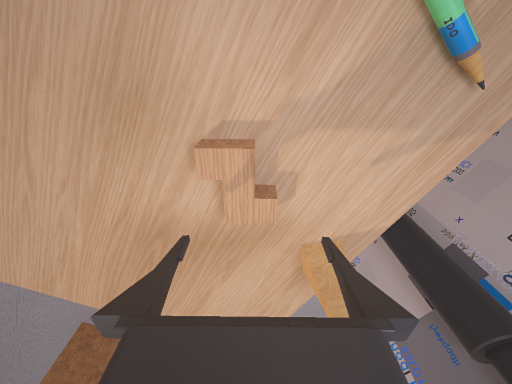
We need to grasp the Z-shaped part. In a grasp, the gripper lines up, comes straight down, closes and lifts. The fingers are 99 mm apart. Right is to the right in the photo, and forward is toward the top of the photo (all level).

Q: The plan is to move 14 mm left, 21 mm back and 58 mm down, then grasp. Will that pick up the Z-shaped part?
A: No

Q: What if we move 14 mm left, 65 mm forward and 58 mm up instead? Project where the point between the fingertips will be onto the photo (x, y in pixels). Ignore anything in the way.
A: [215, 210]

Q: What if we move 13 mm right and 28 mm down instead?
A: [271, 216]

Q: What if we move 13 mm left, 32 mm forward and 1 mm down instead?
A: [236, 201]
